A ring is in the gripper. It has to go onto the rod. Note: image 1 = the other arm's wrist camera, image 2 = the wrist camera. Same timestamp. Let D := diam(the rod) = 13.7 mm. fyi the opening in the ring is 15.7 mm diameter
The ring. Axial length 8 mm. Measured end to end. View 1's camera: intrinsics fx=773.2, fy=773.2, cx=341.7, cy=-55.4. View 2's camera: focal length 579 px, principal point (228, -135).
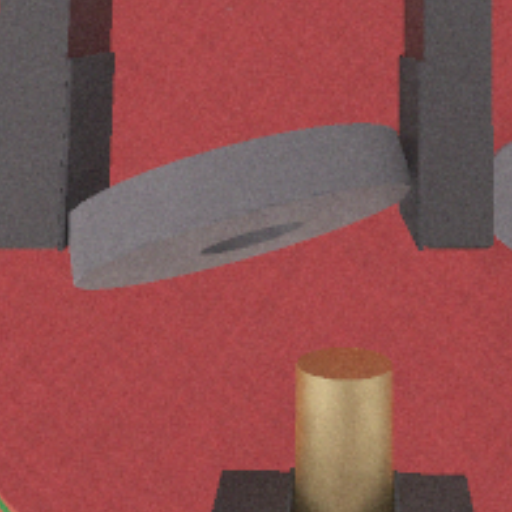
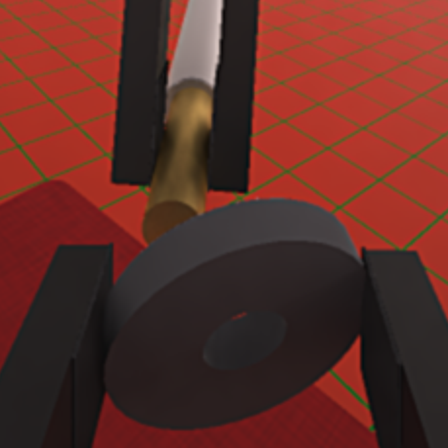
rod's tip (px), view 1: (345, 362)
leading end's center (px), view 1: (252, 238)
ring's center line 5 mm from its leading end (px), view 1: (244, 204)
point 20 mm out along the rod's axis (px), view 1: (346, 216)
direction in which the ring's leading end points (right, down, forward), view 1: [0.27, 0.86, -0.42]
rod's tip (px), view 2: (172, 229)
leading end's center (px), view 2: (233, 293)
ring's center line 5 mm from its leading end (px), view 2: (240, 321)
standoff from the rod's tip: 17 mm
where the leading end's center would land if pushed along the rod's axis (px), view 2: (234, 229)
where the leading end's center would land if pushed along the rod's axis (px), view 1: (247, 363)
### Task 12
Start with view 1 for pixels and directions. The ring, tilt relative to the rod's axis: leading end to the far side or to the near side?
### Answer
near side
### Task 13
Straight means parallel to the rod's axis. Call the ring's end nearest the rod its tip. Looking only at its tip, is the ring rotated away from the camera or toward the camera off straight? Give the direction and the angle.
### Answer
Toward the camera, 16°
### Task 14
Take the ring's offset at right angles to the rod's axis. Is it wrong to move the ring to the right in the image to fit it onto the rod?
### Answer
No
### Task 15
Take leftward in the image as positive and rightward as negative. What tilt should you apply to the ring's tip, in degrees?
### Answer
16°
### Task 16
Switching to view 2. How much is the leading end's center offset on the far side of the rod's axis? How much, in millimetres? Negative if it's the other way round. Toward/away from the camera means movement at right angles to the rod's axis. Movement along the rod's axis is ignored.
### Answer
-1
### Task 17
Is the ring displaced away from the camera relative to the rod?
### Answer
No
